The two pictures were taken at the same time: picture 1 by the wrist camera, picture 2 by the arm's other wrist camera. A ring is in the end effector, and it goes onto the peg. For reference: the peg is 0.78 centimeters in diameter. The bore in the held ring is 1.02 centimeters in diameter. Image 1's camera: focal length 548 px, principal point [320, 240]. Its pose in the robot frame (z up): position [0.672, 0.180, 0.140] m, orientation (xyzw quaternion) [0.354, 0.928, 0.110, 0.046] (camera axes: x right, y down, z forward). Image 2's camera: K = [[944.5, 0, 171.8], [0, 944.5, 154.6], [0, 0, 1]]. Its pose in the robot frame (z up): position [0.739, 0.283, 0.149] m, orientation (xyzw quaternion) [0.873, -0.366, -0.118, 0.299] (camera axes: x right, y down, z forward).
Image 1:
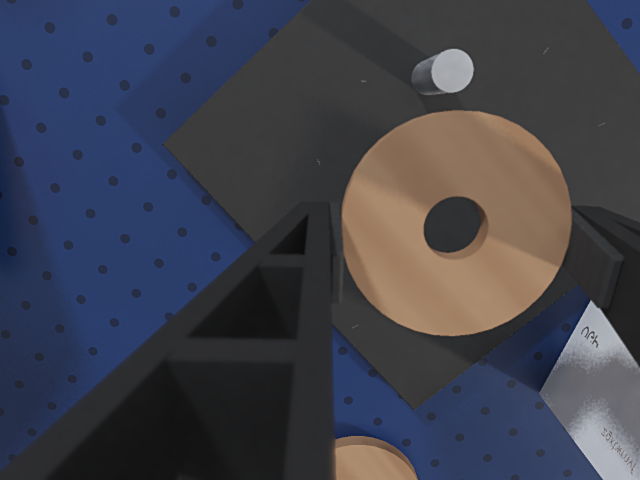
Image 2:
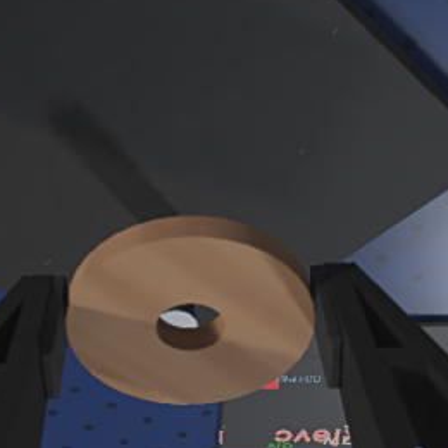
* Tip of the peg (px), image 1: [452, 70]
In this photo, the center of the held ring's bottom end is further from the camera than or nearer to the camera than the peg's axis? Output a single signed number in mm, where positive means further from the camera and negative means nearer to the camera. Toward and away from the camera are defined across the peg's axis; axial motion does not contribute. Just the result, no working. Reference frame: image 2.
-25.2
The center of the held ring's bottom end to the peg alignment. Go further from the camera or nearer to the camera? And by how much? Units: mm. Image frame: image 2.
Further, 25.2 mm
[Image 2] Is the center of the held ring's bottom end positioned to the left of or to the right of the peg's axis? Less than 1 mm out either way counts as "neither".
Right
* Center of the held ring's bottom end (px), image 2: [189, 304]
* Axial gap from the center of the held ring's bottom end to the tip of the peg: 18.7 mm
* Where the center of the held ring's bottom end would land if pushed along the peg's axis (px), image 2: [186, 220]
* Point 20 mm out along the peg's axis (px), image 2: [177, 417]
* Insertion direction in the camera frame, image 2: [-0.01, -0.61, 0.79]
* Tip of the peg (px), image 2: [175, 326]
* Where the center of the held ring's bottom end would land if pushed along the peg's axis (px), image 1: [428, 203]
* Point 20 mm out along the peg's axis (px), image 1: [482, 62]
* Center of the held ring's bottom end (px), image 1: [449, 222]
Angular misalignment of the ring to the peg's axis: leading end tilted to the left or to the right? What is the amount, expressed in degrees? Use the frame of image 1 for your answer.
0.0°
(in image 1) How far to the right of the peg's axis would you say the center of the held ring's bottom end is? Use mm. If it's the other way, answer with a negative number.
-3.3
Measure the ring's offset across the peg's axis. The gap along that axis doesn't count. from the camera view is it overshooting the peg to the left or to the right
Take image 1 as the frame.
to the left
